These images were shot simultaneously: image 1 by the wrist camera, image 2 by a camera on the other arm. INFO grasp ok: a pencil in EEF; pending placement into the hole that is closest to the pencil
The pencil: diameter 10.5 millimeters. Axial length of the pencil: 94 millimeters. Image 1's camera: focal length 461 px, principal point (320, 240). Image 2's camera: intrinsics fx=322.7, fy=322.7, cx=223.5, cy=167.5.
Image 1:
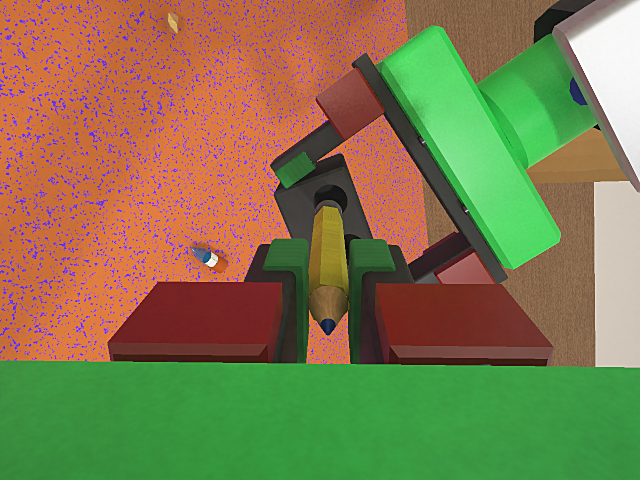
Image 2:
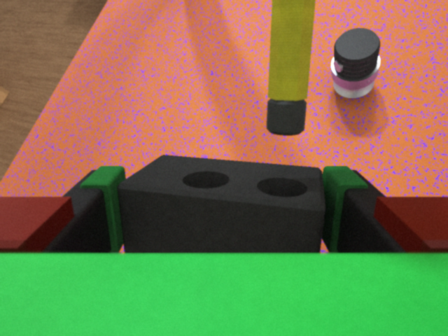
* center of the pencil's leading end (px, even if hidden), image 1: (328, 212)
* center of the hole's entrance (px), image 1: (330, 201)
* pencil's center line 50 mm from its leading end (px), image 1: (328, 256)
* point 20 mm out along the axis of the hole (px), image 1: (330, 213)
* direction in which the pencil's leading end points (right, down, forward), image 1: [0.02, -0.31, 0.95]
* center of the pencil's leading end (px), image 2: (284, 132)
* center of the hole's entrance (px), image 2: (281, 186)
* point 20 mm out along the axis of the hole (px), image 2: (286, 118)
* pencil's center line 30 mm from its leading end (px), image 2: (292, 13)
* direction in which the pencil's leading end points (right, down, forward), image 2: [0.00, 0.94, 0.33]
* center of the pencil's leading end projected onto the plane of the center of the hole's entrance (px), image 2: (281, 185)
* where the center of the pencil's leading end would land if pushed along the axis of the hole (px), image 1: (328, 202)
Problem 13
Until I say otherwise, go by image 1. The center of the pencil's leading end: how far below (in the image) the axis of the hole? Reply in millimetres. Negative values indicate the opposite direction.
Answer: 0
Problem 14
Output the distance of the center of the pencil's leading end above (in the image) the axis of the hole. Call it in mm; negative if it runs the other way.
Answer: 0
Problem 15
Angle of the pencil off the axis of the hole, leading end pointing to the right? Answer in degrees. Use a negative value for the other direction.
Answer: 0
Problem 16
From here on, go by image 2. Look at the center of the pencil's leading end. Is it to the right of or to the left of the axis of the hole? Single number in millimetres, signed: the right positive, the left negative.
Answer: 0
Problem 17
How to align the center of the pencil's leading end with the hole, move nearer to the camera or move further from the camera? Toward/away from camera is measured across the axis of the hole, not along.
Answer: nearer
